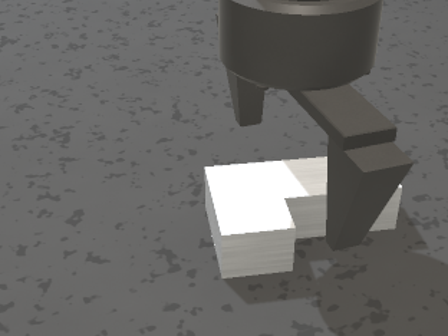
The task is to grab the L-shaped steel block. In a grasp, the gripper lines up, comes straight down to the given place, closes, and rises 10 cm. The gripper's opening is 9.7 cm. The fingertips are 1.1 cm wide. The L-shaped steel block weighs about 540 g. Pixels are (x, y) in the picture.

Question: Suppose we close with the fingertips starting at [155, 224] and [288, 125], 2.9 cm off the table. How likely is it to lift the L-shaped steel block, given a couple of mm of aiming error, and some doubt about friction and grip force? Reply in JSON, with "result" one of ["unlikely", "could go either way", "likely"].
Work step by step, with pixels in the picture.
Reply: Way in: clear.
Between the pads: nothing. They close 0.7 cm short of it.
Answer: {"result": "unlikely"}
